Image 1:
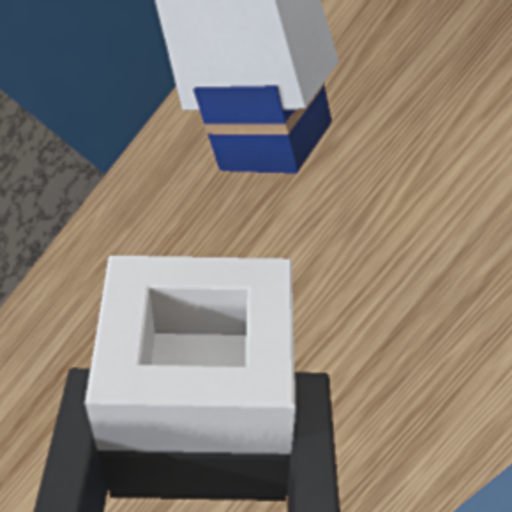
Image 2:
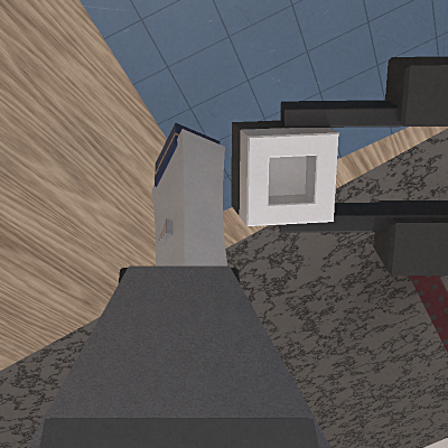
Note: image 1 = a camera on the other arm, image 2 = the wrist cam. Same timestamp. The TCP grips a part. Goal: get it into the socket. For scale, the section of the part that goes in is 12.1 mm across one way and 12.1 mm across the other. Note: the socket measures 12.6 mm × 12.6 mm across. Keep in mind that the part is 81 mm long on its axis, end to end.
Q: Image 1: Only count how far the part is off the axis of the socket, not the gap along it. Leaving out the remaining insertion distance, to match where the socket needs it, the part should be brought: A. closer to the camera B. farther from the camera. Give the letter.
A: A
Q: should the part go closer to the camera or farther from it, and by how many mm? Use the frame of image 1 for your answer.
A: closer to the camera, 28 mm
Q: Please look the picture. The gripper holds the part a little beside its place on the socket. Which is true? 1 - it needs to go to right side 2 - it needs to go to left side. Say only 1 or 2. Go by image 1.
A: 2
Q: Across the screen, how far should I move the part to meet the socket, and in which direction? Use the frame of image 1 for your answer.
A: 11 mm to the left
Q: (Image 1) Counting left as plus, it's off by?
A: -11 mm
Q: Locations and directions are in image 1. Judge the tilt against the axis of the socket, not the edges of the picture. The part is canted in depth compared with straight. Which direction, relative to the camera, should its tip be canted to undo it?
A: Away from the camera
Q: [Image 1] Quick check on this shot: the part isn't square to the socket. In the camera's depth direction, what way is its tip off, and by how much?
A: Toward the camera, 8°
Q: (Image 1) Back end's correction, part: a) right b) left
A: a
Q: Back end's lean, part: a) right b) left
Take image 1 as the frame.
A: b
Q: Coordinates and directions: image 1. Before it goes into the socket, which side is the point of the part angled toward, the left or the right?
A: It's angled toward the right.
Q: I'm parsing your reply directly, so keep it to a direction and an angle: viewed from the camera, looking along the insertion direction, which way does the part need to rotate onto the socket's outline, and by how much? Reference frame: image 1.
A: counterclockwise 25°
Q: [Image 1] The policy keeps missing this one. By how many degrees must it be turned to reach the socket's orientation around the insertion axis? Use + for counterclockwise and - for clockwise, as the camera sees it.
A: 25°
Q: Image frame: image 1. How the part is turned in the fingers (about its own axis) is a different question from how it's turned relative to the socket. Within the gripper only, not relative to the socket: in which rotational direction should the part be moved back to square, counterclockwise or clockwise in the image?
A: Counterclockwise
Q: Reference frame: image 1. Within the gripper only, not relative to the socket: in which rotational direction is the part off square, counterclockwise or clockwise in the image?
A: Clockwise
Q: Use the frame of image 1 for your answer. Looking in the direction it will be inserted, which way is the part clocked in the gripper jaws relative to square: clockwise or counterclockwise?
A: Clockwise
